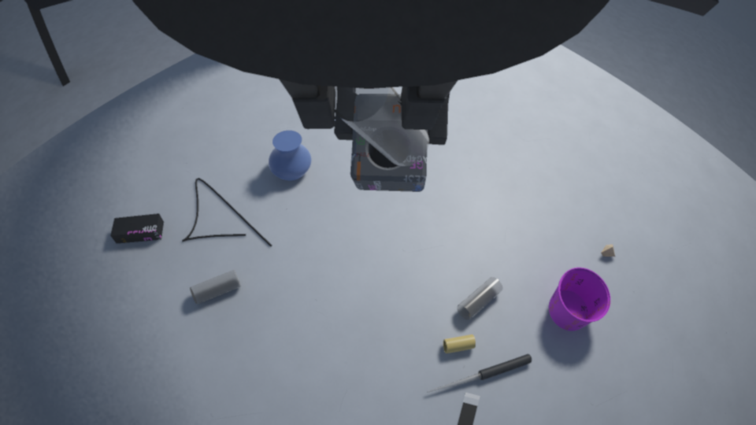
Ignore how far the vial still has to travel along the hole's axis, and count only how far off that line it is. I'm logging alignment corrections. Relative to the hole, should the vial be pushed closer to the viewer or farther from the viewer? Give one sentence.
It should be pushed farther from the viewer.
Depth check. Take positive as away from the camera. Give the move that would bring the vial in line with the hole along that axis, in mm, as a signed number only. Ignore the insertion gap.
+9.0
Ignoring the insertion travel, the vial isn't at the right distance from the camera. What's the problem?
It's too close to the camera.
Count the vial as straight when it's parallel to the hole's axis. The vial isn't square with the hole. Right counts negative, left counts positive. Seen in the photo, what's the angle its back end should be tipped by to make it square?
-17°
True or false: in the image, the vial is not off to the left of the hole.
True
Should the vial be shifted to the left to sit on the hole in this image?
Yes
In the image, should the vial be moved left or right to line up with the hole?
Left
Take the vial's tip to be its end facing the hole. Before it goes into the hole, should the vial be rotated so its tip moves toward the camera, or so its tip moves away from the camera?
It should be rotated so its tip moves away from the camera.
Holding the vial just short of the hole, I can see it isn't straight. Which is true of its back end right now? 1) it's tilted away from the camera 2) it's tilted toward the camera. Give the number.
1
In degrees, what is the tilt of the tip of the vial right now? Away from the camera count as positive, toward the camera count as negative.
-2°
